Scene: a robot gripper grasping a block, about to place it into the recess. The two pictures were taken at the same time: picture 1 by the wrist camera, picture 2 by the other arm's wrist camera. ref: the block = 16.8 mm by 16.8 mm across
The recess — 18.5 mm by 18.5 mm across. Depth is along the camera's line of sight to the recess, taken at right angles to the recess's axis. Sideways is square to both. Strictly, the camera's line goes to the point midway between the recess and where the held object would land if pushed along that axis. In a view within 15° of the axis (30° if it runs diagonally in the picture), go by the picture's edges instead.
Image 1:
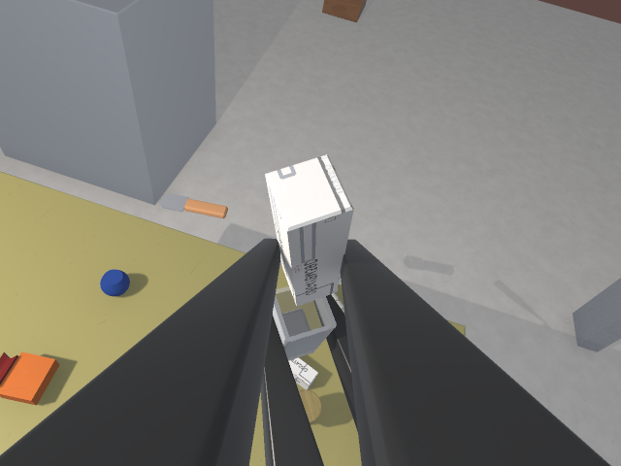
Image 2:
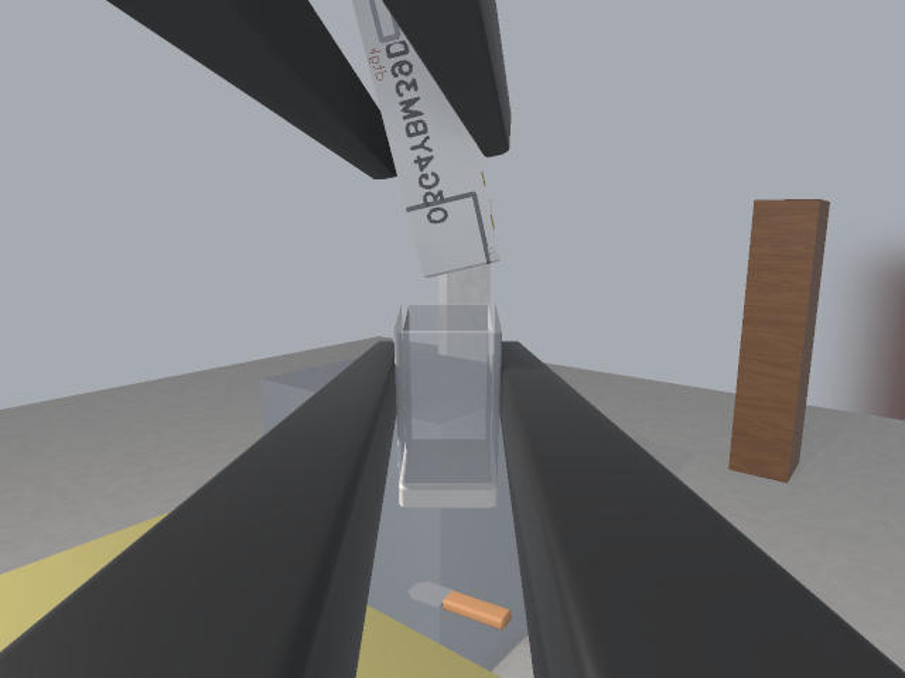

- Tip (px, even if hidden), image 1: [309, 280]
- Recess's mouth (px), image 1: [303, 308]
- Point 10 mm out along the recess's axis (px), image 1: [308, 300]
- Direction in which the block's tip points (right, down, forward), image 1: [0.00, 0.41, 0.91]
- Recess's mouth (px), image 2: [448, 317]
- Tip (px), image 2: [461, 261]
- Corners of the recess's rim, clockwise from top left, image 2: [408, 305], [488, 305], [493, 330], [402, 330]
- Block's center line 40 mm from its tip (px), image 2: [417, 72]
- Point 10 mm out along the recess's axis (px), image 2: [448, 272]
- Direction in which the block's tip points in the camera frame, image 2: [0.23, 0.91, 0.35]
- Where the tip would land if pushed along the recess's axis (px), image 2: [461, 307]
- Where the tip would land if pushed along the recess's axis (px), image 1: [304, 290]
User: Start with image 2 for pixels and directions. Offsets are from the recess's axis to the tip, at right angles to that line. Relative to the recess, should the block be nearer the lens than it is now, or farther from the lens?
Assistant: Nearer
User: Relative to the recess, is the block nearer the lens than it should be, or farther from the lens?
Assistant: Farther
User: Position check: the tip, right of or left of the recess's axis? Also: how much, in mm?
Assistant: Right, 3.0 mm
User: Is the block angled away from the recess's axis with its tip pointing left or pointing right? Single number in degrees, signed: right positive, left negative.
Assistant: 13.2
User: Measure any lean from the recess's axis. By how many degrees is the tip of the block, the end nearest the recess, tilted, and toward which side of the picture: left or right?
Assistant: 13.2° to the right
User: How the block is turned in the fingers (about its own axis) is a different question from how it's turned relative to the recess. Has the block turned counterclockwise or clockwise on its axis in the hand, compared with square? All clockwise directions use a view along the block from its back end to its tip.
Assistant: Counterclockwise
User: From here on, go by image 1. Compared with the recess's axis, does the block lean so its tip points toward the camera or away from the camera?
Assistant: Away
